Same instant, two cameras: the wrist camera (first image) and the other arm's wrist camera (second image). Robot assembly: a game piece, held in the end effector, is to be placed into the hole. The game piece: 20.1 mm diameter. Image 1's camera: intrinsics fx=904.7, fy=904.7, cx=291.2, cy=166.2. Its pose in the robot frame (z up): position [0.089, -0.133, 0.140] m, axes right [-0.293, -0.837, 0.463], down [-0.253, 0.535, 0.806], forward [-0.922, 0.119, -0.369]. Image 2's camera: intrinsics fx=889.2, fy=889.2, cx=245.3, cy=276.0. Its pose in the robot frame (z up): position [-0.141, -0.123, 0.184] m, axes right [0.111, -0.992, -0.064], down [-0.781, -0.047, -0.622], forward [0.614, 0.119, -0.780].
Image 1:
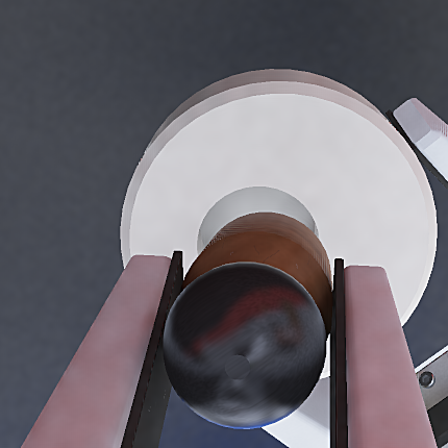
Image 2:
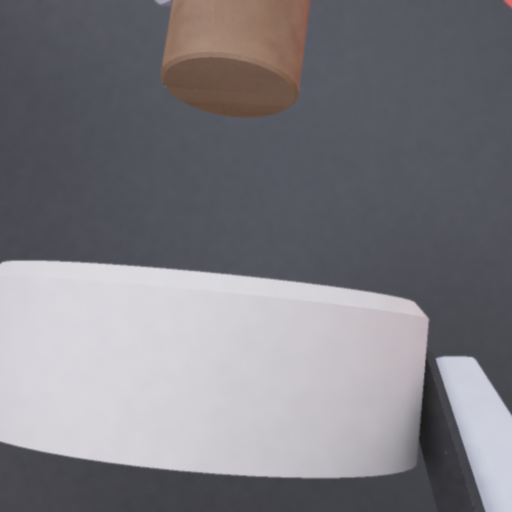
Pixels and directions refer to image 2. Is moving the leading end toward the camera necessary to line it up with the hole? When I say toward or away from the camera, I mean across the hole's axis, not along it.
yes
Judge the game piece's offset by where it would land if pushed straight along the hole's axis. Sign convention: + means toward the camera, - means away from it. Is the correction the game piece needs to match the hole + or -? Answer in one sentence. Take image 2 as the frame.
The correction is +.
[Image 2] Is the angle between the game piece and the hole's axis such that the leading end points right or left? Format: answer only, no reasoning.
left
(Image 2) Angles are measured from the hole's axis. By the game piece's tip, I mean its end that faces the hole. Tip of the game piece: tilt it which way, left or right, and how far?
3° to the right
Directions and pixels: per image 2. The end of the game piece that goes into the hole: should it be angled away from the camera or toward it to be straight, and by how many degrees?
Away from the camera, 10°
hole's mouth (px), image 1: [258, 245]
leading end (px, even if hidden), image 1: [265, 276]
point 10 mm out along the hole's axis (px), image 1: [259, 263]
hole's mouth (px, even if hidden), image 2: [185, 284]
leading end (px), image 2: [229, 89]
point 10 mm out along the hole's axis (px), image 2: [192, 213]
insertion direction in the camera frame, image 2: [-0.09, 0.99, -0.06]
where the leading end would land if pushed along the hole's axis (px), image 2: [209, 287]
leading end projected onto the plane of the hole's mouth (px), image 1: [262, 223]
